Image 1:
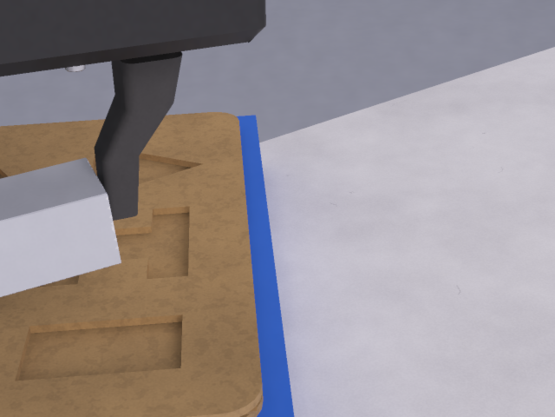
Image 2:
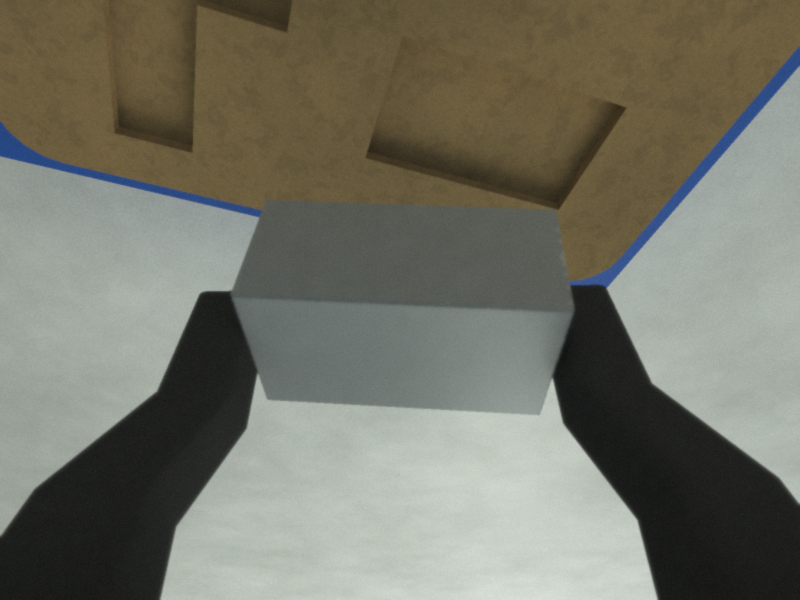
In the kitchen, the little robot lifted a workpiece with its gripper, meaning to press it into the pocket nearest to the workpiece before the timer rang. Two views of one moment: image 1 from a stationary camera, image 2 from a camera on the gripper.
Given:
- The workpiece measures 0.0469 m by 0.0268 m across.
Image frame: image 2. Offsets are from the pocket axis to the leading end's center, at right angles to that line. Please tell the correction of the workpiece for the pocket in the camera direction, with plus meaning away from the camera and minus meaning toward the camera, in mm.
-2.0 mm

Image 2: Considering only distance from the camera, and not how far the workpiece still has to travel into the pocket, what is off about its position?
It is too far from the camera

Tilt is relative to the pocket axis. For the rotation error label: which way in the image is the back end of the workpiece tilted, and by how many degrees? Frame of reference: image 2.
Left, 3°

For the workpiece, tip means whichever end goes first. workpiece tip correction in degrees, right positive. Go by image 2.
-3

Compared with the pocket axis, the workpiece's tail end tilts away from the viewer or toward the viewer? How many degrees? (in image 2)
1° toward

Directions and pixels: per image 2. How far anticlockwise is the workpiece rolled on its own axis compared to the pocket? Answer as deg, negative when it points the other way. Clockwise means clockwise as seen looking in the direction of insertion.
+18

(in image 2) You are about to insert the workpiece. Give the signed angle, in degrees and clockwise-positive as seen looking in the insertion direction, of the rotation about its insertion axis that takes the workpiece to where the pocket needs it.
+18°
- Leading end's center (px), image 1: (29, 264)
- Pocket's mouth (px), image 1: (102, 346)
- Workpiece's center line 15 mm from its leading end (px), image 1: (17, 218)
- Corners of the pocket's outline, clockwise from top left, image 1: (29, 326), (182, 314), (180, 368), (14, 380)
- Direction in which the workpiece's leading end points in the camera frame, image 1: [0.10, 0.88, 0.47]
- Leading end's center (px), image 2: (409, 263)
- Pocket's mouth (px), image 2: (490, 133)
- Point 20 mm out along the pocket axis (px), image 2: (499, 191)
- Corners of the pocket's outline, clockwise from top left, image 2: (402, 35), (627, 107), (558, 209), (365, 158)
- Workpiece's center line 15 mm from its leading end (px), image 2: (403, 327)
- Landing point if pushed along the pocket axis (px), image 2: (410, 149)
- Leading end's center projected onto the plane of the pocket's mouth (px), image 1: (48, 368)

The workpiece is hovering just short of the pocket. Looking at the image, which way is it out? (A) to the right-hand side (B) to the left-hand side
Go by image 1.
B
